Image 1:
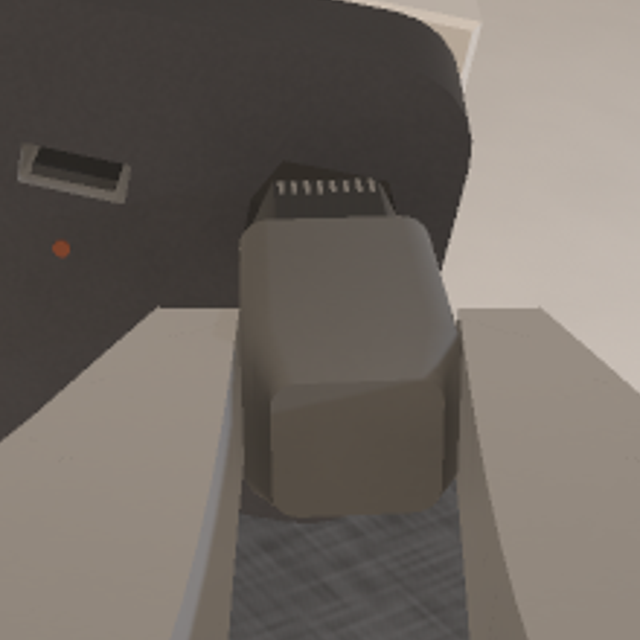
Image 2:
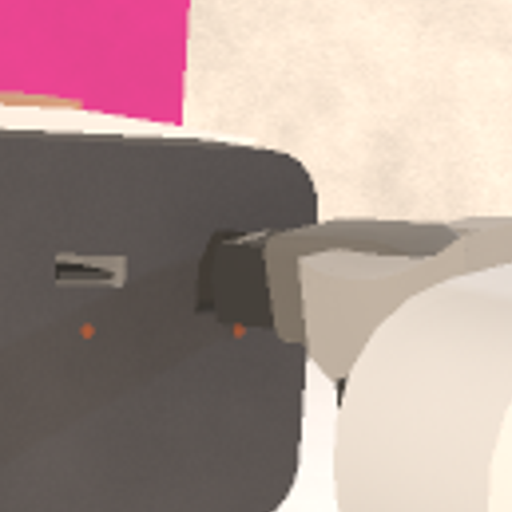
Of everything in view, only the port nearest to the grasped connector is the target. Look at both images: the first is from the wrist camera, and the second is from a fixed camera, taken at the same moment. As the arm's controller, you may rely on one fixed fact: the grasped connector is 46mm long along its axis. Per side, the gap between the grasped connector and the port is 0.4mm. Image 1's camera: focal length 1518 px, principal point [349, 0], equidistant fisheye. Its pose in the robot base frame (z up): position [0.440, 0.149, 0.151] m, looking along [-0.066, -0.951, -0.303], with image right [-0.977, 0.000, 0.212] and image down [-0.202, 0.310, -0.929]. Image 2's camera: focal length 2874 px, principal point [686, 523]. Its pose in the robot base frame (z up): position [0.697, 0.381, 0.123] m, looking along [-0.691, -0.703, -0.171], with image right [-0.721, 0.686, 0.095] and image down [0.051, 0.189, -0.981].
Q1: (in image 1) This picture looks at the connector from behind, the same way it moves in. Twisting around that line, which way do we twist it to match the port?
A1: Clockwise.
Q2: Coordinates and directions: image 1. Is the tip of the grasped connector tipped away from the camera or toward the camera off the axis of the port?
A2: Away
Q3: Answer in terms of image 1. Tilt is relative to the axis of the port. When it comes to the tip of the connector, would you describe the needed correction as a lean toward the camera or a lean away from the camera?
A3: Toward
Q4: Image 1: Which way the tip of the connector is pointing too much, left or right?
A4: It points too much to the left.
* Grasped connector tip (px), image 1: [325, 232]
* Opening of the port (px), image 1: [323, 224]
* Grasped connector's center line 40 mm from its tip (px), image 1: [352, 414]
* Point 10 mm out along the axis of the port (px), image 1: [321, 266]
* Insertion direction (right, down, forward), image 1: [0.00, -0.31, 0.95]
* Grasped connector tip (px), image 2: [250, 274]
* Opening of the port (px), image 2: [241, 272]
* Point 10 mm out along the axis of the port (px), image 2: [278, 280]
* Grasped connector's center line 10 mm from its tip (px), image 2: [289, 277]
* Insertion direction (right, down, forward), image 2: [-0.69, -0.19, 0.70]
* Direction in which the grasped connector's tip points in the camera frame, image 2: [-0.73, -0.11, 0.67]
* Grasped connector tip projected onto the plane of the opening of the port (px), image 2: [243, 272]
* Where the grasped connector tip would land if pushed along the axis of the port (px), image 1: [325, 225]
